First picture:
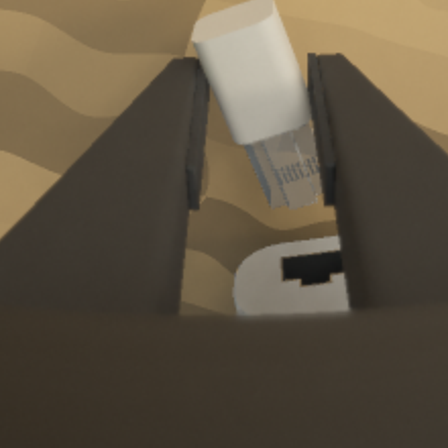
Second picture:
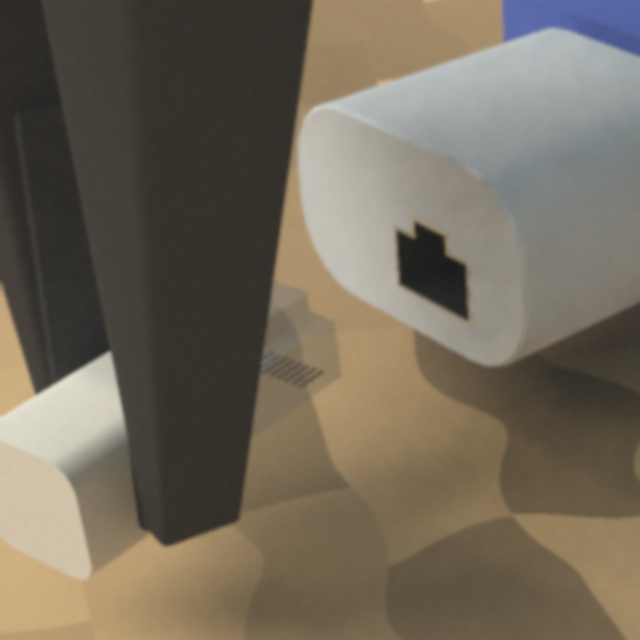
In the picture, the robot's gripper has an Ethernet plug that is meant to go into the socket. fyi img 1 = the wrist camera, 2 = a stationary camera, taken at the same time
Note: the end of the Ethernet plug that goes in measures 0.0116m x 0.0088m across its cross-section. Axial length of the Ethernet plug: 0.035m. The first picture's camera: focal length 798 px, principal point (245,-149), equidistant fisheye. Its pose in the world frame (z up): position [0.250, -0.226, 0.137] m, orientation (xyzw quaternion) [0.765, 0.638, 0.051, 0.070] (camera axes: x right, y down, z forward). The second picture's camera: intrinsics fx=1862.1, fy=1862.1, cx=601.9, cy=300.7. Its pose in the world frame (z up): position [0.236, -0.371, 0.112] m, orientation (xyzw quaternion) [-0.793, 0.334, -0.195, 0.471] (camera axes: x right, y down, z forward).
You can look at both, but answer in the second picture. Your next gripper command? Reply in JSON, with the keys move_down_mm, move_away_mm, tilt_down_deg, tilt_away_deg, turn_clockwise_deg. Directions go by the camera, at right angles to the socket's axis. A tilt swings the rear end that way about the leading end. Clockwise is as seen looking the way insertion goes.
{"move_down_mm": 0.0, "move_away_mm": 0.0, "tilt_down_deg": -8, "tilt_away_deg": 8, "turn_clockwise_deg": 0}
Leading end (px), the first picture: (302,190)
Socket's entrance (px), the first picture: (314,265)
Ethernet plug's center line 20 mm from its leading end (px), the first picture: (263,96)
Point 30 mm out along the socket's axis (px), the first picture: (293,132)
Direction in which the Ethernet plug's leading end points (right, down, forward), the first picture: [0.35, 0.93, 0.11]
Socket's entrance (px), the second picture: (432,274)
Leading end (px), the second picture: (297,332)
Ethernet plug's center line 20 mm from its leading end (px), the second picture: (153,426)
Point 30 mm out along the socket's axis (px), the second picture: (195,375)
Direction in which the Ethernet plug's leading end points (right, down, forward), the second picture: [0.57, -0.44, 0.70]
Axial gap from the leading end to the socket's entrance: 17.8 mm
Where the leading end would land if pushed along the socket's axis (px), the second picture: (432,274)
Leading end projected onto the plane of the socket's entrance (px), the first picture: (314,265)
